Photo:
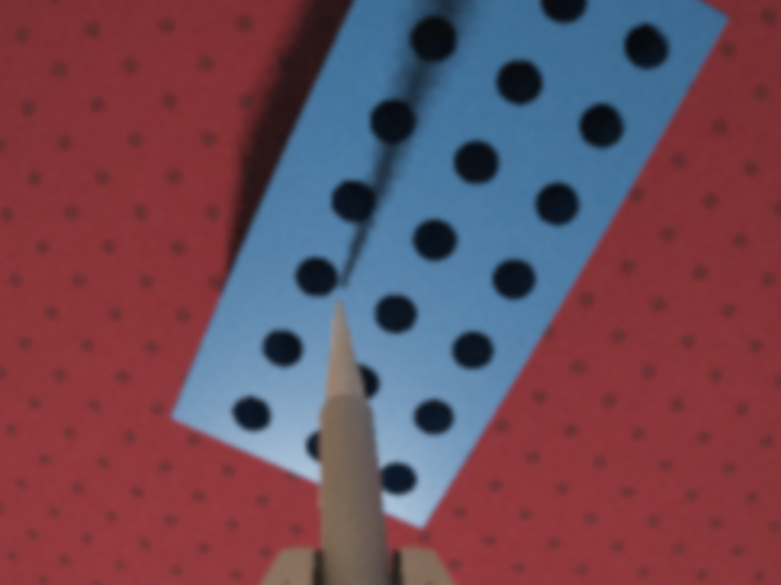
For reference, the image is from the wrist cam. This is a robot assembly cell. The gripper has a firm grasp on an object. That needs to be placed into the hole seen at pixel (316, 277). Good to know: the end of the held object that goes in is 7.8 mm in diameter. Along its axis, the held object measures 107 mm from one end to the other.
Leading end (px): [338, 303]
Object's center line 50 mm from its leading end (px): [346, 425]
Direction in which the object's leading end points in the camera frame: [-0.04, -0.54, 0.84]
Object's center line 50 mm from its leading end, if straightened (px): [306, 412]

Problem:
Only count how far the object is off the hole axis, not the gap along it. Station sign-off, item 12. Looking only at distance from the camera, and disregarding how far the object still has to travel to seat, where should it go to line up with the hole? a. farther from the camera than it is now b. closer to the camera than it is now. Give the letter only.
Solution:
b

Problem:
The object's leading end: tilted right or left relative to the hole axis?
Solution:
Left
